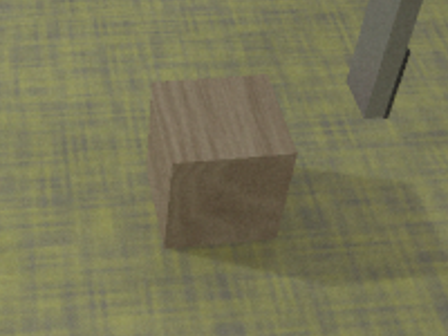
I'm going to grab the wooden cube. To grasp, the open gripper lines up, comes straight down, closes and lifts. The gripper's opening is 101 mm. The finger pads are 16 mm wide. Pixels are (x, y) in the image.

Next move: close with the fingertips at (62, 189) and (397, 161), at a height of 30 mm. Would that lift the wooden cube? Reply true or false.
true
